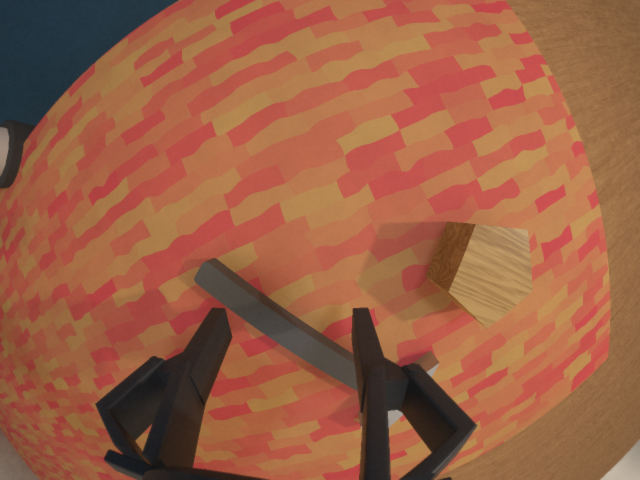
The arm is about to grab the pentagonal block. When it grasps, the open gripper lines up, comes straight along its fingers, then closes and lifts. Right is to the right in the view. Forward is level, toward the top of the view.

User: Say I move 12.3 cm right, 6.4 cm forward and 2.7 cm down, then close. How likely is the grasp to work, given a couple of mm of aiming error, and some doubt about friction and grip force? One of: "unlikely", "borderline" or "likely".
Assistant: likely

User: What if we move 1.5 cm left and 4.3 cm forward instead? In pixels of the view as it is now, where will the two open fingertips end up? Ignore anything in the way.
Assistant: [199, 249] and [325, 246]

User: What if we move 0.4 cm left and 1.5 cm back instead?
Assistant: [224, 345] and [343, 348]

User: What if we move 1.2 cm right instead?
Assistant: [248, 324] and [372, 323]

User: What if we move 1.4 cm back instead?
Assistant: [231, 345] and [351, 347]
